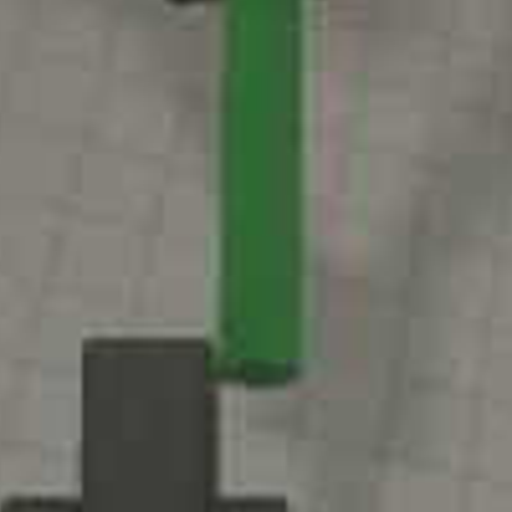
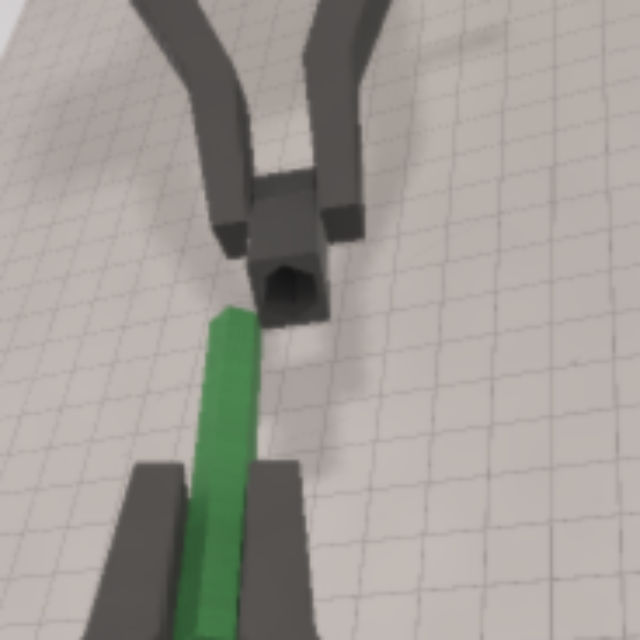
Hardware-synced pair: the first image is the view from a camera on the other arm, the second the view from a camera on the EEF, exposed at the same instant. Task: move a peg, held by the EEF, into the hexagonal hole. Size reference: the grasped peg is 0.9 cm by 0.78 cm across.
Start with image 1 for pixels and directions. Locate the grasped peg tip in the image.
(258, 376)

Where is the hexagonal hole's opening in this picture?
(154, 361)

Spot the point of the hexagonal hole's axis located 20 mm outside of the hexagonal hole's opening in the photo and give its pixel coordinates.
(158, 163)

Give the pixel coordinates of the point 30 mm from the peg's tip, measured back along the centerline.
(260, 92)

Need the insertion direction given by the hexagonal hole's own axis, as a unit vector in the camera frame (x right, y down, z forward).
[0.00, 0.98, -0.21]

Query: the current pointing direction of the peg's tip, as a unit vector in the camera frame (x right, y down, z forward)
[0.00, 0.98, -0.21]

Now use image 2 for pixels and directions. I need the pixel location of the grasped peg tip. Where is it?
(236, 327)

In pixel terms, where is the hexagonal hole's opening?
(288, 292)

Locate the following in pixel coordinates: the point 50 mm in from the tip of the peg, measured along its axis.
(218, 540)

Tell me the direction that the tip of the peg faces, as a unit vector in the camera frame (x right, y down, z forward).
[0.00, -0.68, 0.73]

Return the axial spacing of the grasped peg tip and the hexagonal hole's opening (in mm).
0.1 mm

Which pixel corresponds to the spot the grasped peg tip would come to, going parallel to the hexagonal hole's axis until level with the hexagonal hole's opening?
(236, 326)

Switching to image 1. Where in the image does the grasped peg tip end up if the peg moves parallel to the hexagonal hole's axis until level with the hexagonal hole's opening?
(258, 378)

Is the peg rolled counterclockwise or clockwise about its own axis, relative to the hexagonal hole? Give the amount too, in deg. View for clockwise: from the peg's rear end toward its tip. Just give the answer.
counterclockwise, 5°

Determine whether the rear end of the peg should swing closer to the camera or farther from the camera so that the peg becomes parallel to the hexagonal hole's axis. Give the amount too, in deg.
0°

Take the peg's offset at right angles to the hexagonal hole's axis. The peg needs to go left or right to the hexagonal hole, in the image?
Left

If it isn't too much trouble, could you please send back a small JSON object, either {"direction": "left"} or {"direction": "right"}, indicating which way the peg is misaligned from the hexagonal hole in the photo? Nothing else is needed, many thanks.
{"direction": "right"}

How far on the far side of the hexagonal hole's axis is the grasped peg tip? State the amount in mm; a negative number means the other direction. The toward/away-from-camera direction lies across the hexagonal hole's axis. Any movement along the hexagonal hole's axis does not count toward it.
+4.5

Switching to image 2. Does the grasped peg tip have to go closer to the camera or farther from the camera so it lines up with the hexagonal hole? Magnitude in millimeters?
closer, 7.3 mm

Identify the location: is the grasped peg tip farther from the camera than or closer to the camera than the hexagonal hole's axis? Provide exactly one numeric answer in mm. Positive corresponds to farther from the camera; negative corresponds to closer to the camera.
+7.3
